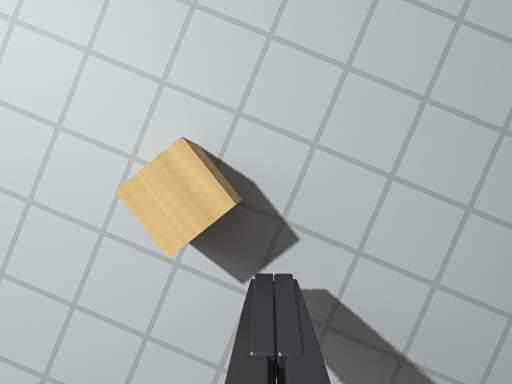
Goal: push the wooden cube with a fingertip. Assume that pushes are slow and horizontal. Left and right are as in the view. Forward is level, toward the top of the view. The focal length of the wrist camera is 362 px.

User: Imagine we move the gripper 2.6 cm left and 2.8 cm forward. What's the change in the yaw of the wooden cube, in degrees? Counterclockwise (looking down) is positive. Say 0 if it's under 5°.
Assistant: 0

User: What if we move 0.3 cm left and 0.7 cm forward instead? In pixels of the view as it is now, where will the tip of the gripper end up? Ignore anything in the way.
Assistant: (265, 272)

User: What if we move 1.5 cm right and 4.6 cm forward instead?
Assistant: (316, 160)

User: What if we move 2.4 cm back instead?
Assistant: (273, 358)
